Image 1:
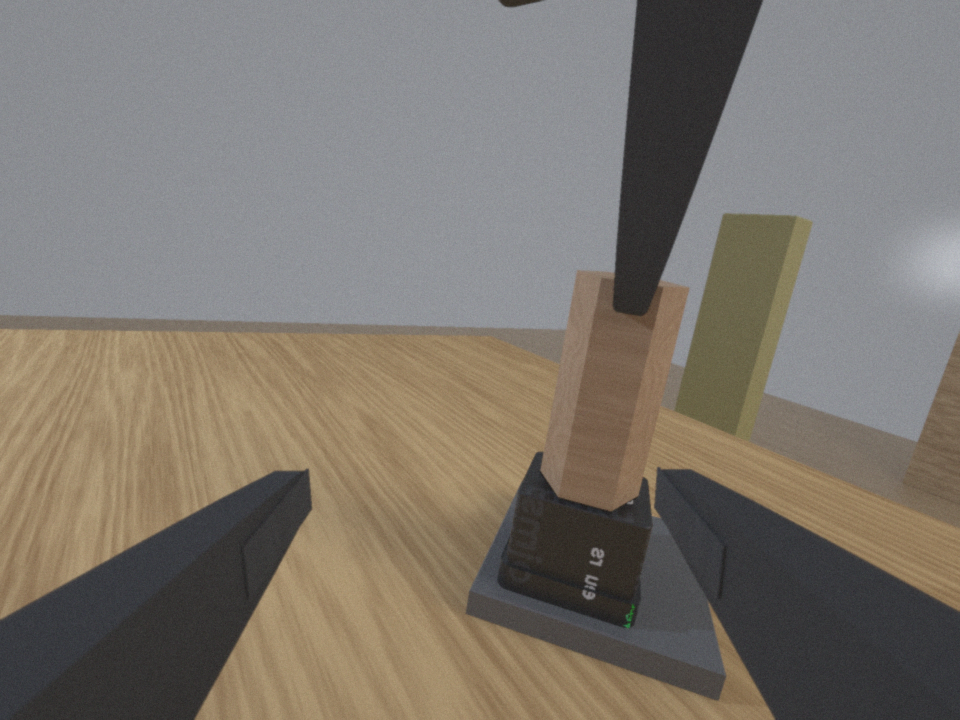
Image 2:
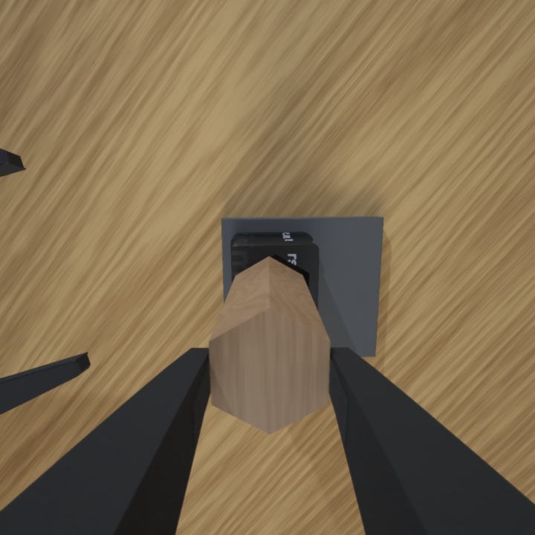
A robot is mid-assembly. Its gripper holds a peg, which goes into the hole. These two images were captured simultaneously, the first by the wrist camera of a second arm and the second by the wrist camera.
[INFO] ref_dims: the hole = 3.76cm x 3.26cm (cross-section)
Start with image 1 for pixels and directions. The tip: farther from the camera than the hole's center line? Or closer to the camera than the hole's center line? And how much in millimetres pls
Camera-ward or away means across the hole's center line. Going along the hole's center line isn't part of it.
Closer, 3.1 mm

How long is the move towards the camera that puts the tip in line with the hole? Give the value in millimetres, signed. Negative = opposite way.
-3.1

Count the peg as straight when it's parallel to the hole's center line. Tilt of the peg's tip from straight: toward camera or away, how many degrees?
Away, 2°

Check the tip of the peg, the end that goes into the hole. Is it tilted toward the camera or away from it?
Away from it

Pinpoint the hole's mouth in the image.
(587,484)

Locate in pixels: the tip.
(588,482)

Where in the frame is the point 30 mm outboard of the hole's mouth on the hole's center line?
(602,410)

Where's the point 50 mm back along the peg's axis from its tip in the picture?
(615,355)

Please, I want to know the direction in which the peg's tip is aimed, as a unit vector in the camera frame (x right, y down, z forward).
[-0.13, 0.95, 0.27]

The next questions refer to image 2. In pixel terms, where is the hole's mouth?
(275,292)

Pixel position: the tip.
(269,294)

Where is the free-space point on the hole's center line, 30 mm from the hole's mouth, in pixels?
(280,312)

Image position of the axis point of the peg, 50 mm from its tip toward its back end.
(269,334)

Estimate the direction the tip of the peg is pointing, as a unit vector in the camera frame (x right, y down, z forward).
[0.00, -0.20, 0.98]

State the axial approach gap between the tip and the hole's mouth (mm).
2.1 mm

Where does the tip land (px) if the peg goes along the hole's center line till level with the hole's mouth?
(269,292)

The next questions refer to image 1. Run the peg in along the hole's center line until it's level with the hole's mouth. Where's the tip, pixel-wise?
(587,487)
